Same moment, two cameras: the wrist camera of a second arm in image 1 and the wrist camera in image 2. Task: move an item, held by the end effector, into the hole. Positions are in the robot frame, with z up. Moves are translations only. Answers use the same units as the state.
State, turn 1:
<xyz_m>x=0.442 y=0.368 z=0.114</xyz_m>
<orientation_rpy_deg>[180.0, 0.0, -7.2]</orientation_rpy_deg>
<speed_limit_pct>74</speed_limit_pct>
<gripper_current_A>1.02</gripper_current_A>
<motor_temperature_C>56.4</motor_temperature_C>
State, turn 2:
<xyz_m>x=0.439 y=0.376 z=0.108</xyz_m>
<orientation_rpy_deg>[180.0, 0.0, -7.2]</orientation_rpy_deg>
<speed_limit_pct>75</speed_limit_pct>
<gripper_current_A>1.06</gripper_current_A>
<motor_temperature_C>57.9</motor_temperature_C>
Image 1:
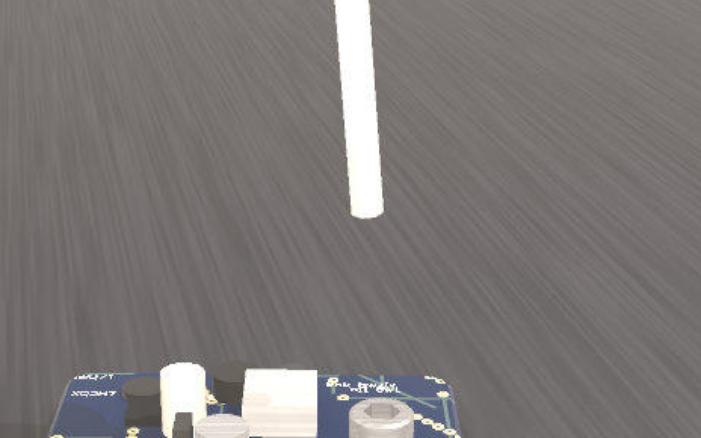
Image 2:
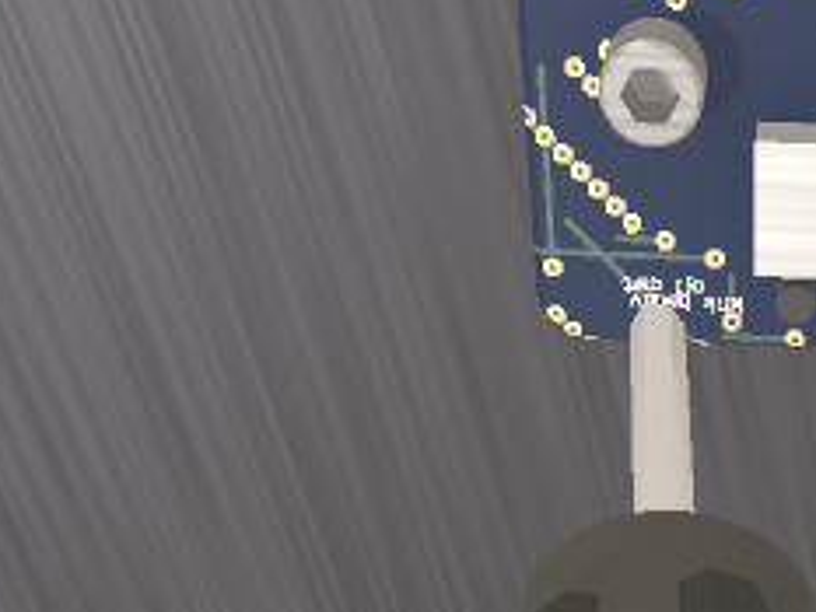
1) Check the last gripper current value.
1.06 A
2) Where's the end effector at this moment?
x=0.439 y=0.376 z=0.108
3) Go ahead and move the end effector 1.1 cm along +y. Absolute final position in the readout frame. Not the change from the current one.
x=0.439 y=0.387 z=0.108
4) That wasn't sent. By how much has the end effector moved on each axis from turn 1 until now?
x=-0.003 y=0.008 z=-0.006
